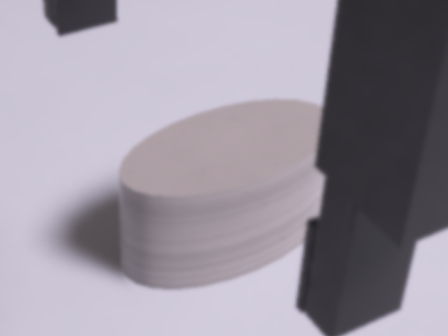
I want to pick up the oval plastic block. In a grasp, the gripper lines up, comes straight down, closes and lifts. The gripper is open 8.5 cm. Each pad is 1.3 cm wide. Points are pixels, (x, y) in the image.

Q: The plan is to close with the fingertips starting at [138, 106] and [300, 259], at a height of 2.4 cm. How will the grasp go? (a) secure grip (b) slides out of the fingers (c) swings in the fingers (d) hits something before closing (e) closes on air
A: a
